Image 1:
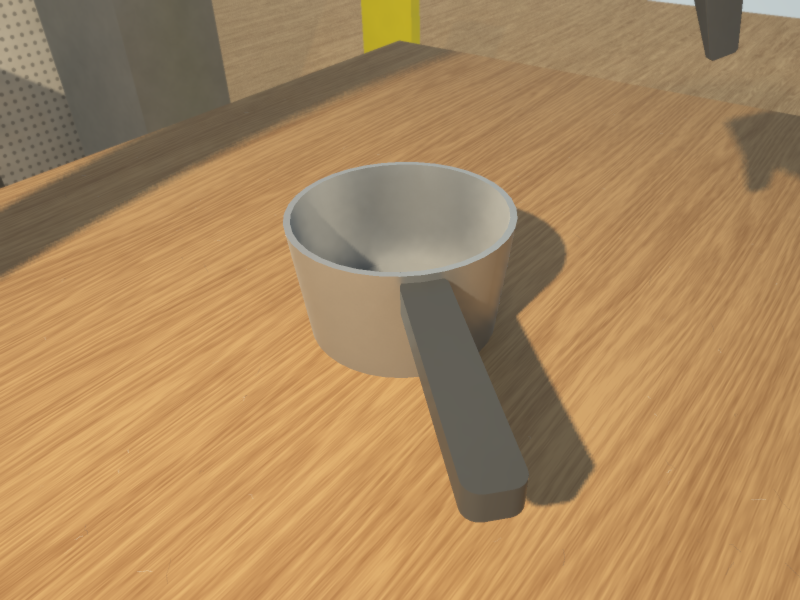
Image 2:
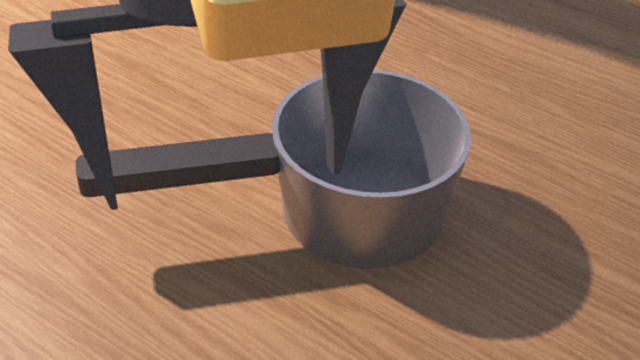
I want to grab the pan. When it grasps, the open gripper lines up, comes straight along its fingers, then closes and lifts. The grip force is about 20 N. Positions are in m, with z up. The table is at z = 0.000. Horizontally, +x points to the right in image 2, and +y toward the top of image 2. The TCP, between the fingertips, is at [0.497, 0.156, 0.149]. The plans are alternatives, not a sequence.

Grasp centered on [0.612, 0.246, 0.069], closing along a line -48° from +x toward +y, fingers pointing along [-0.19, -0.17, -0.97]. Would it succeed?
No

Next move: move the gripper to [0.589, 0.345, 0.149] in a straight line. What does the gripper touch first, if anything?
Nothing

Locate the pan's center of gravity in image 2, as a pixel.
[354, 178]
